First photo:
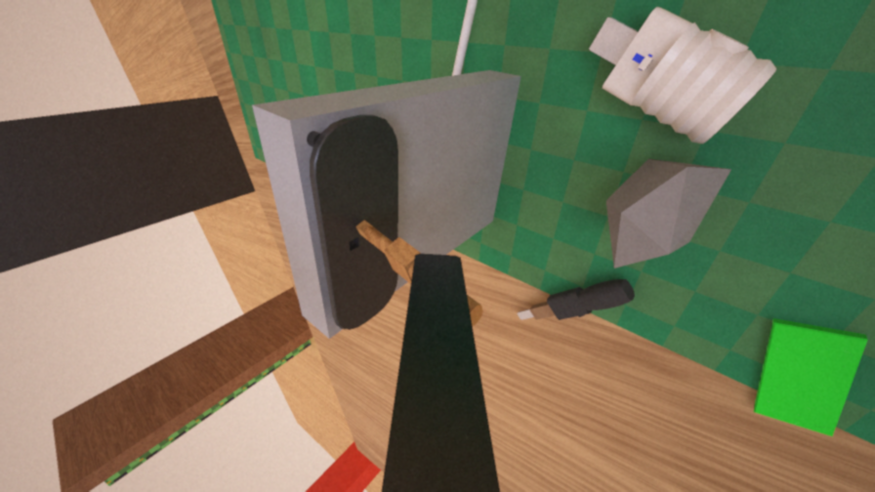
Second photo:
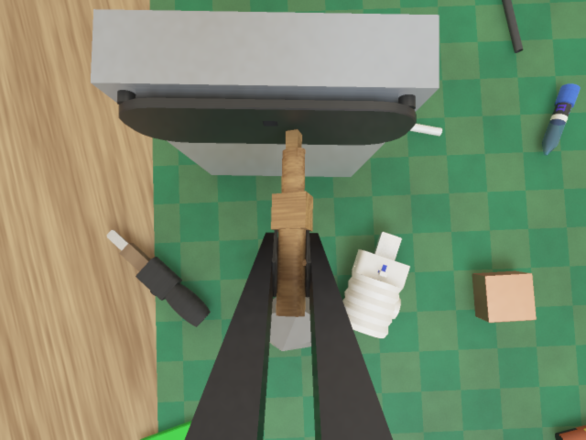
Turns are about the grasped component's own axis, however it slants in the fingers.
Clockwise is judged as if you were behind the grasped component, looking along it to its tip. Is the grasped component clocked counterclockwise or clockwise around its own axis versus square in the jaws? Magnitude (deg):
counterclockwise, 21 degrees
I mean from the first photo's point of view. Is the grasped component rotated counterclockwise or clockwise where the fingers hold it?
counterclockwise
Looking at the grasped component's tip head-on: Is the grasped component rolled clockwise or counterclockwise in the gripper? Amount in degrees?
clockwise, 21 degrees
